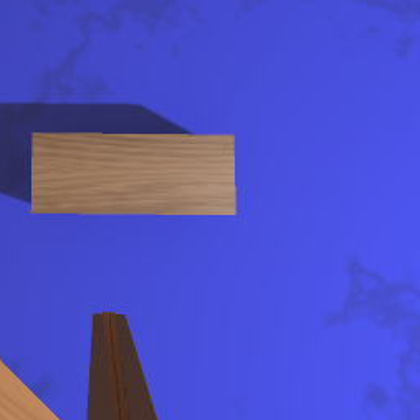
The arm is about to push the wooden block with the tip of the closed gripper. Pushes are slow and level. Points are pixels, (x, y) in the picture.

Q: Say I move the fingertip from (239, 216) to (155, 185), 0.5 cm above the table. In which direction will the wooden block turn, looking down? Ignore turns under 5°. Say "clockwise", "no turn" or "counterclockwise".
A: no turn
